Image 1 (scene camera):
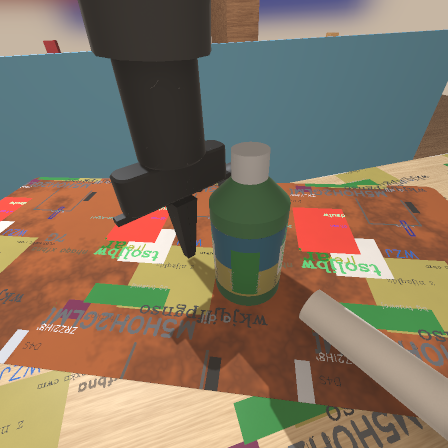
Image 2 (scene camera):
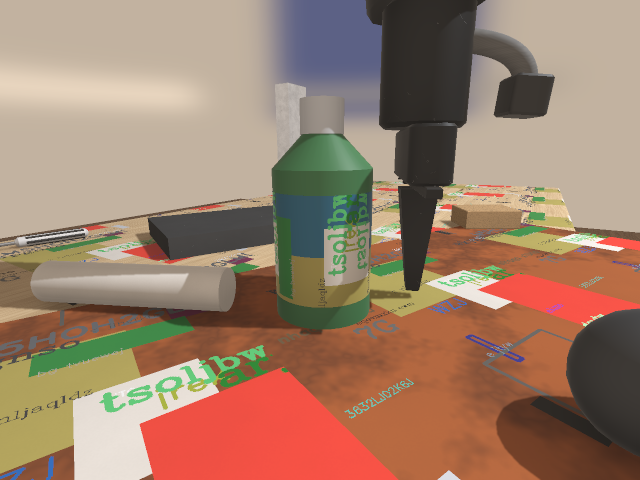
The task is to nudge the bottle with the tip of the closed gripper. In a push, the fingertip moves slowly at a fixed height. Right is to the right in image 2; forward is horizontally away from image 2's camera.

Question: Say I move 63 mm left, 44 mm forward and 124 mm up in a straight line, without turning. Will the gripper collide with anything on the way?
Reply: No
